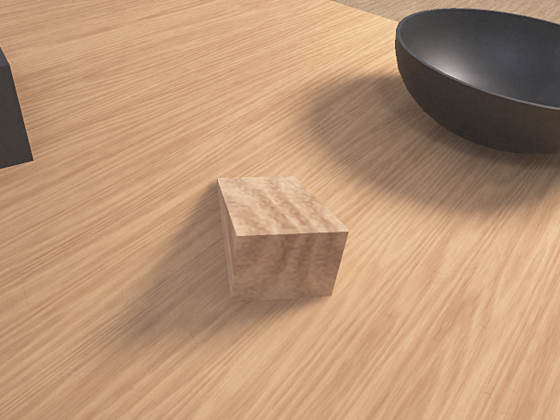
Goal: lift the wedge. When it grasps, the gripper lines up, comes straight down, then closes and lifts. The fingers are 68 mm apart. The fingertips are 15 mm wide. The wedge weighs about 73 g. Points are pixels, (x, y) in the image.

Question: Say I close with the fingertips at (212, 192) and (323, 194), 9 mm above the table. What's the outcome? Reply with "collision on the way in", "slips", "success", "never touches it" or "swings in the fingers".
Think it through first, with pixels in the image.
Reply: Way in: clear.
The fingers overlap it by 9 mm from their tips.
Width at the pads: 50 mm
Once gripped, the pads press on it head-on.
Weight: about 73 g
Center of mass: (274, 229), 37 mm horizontally from the middle of where it's gripped
The pads can hold that.
Answer: success
